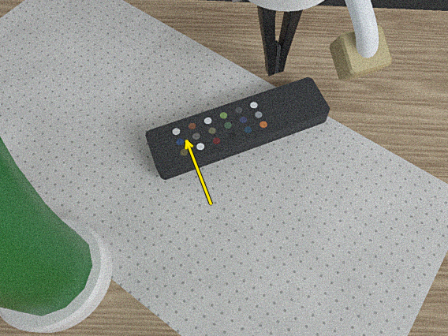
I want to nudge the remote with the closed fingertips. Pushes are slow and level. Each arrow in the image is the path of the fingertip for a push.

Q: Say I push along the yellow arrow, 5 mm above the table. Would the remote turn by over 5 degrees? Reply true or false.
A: true

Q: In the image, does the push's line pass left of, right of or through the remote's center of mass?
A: Left of it

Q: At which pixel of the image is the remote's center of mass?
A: (239, 126)

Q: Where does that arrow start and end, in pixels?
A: From (210, 203) to (186, 141)
